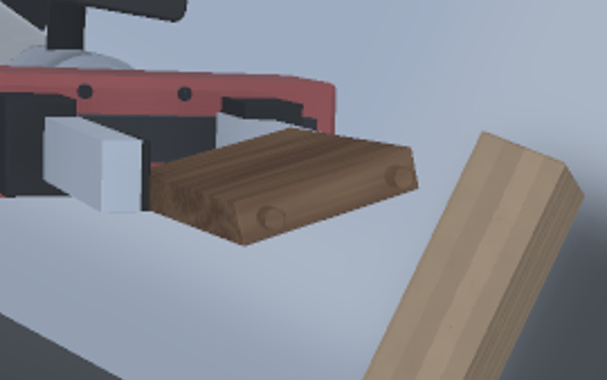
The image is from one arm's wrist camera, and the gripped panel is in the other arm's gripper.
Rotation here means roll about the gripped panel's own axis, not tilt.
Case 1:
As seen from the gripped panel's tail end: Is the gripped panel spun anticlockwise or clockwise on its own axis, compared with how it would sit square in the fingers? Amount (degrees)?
Clockwise, 15°
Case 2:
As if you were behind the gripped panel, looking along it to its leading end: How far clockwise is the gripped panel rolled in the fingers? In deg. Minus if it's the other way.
+15
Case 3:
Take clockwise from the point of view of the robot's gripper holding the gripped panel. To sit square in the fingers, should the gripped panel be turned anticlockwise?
Yes
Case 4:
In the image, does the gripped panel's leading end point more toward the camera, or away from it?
Toward
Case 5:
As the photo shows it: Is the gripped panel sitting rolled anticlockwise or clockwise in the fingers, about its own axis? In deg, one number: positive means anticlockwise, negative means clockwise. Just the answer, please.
+15
